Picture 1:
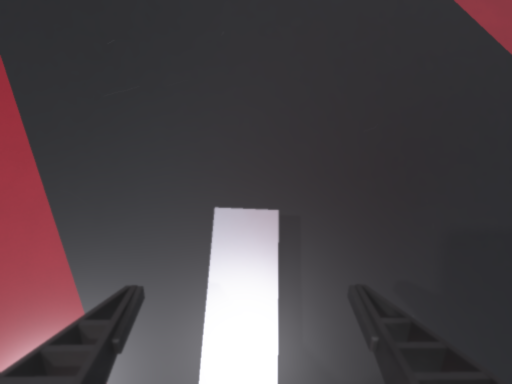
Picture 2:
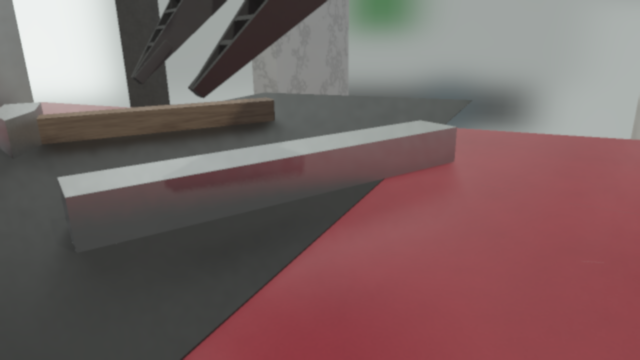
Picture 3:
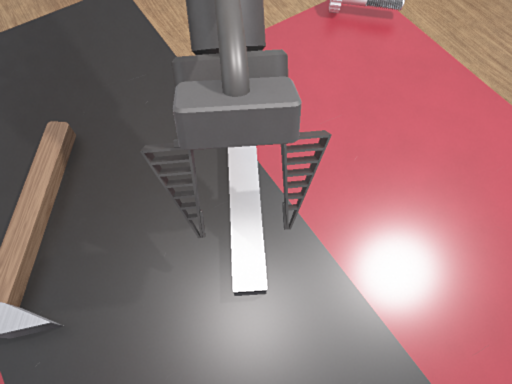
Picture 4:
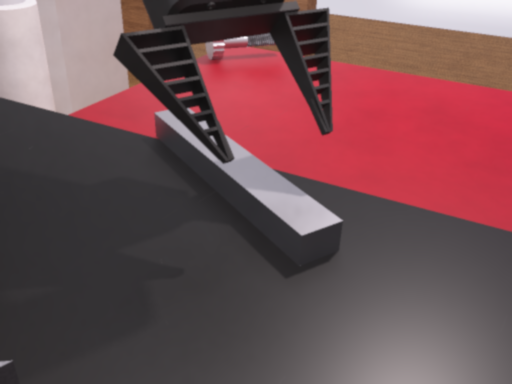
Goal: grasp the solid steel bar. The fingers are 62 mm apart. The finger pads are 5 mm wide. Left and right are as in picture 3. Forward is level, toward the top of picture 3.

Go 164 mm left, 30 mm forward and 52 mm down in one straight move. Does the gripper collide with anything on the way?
Yes
